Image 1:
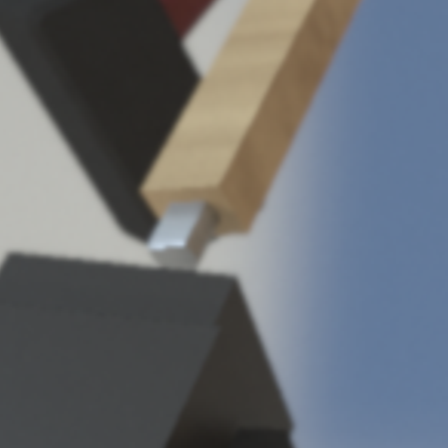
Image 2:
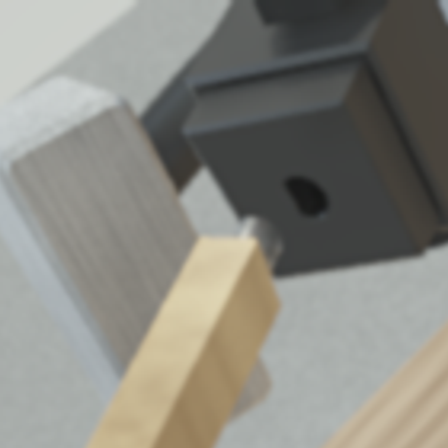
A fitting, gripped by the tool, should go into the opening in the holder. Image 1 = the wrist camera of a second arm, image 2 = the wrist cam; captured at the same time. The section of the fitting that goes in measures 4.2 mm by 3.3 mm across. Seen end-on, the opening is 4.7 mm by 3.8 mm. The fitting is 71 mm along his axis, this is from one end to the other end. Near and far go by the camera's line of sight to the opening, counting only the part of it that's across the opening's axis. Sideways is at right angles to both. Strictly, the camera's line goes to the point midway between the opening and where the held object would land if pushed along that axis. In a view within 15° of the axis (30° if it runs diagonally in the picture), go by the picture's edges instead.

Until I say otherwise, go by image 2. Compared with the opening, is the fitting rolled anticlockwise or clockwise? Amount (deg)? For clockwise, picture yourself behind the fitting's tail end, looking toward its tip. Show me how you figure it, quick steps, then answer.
Across its tip, its midline runs from (244, 234) to (277, 236)
Matched to the opening, that would run from (245, 238) to (275, 233)
So it's rolled about 12° clockwise
Final answer: 12 degrees clockwise
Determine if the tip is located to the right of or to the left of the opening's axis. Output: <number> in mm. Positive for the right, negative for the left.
-2.0
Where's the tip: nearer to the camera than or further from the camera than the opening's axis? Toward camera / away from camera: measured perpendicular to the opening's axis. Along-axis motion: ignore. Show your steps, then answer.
Tip at (260, 235), opening at (304, 197)
Gap along the axis ≈ 8.9 mm
Pushed straight in, it lands at (290, 177)
Its miss has a component of 9.5 px nearer to the camera
Scale that way ≈ 7.71 px/mm
Offset = 9.5 / 7.71 = 1.2 mm
Final answer: Nearer
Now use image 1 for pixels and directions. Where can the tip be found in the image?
(172, 256)
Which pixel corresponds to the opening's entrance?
(162, 340)
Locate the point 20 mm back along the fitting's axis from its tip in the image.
(251, 105)
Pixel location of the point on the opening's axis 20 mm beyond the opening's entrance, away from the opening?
(244, 175)
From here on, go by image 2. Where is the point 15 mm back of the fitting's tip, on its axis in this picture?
(206, 341)
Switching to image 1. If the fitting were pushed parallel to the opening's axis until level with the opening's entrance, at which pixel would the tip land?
(132, 333)
